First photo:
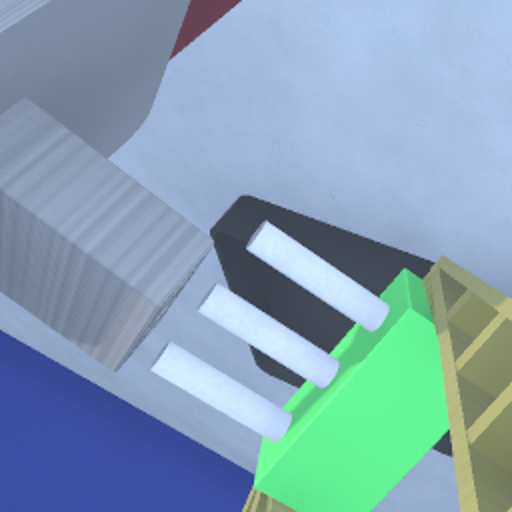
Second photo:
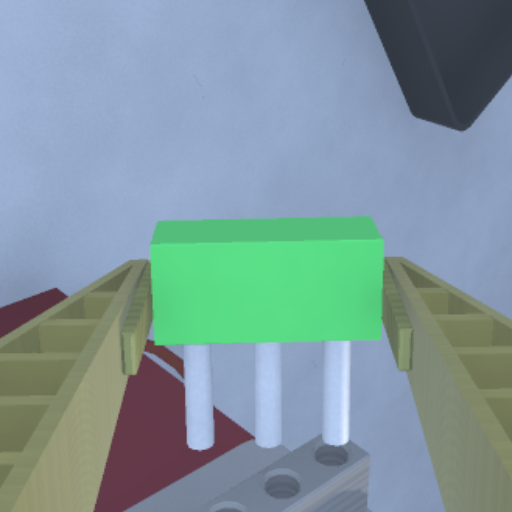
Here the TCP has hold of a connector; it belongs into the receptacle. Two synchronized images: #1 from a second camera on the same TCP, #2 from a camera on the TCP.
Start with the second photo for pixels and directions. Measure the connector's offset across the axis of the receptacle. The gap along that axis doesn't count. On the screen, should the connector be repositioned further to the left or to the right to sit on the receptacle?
It should be repositioned further to the right.
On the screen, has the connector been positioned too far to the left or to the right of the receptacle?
It has been positioned too far to the left.
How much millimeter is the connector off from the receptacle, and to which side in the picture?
3 mm to the left
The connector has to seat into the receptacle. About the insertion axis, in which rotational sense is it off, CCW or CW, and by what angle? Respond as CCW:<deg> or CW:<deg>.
CW:39
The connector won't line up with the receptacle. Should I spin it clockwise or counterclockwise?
Spin it 39° counterclockwise.
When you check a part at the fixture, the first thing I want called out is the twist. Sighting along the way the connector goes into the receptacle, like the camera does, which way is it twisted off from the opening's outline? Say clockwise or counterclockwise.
clockwise
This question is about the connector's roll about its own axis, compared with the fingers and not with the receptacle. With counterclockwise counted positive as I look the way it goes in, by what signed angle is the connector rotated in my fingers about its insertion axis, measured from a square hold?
2°
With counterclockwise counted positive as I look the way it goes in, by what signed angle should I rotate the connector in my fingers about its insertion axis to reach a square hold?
-2°
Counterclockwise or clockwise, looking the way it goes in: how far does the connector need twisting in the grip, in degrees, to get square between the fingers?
clockwise, 2 degrees
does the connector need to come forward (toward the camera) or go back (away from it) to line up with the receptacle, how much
forward, 7 mm
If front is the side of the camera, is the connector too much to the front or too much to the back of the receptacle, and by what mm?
Too much to the back, 7 mm.
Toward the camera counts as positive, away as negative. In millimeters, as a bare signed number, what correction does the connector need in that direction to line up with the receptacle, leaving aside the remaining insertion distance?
7
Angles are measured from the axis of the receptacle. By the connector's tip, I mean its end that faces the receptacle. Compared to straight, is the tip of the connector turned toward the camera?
Yes
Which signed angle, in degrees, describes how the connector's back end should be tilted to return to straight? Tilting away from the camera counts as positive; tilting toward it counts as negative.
-8°
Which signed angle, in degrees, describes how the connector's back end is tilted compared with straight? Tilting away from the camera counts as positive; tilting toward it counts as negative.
+8°
